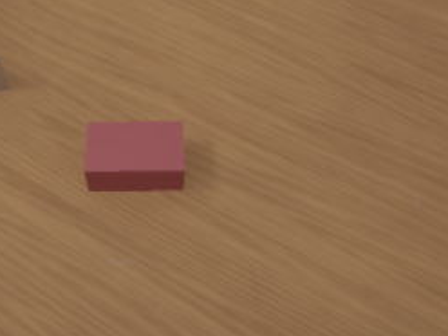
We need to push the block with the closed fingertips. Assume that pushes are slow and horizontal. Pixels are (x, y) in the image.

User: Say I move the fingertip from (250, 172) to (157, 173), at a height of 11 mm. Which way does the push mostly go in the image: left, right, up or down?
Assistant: left

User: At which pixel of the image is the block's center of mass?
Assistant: (135, 156)

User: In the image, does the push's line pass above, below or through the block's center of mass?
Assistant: Below it

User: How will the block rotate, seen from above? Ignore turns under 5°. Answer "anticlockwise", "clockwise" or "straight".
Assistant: clockwise
